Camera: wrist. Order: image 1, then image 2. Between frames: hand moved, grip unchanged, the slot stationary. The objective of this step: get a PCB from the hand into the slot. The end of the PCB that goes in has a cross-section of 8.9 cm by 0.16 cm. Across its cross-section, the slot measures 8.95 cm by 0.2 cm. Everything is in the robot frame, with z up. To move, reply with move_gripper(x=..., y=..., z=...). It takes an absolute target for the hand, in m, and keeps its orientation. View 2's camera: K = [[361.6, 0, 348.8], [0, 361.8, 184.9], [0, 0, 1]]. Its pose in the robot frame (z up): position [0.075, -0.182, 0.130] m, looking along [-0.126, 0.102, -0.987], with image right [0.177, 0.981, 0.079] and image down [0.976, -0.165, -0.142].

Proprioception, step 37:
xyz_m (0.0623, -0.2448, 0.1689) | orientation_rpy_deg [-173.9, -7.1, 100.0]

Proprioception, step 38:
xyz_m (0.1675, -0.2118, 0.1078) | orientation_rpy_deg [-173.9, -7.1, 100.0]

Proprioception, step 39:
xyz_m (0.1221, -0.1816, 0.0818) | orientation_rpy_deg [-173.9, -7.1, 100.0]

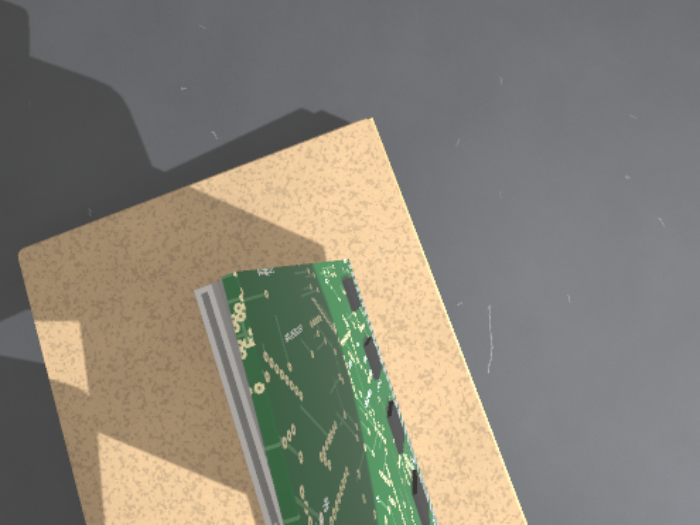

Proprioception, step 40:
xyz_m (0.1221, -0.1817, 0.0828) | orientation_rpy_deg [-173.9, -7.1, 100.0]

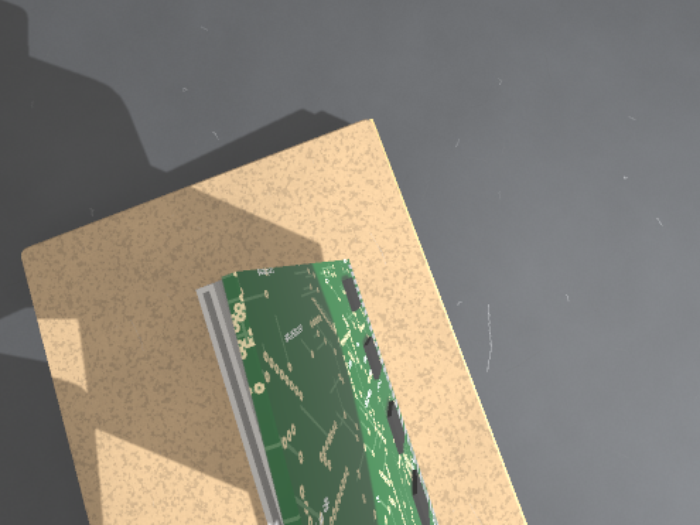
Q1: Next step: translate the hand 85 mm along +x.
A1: move_gripper(x=0.2071, y=-0.1817, z=0.0828)
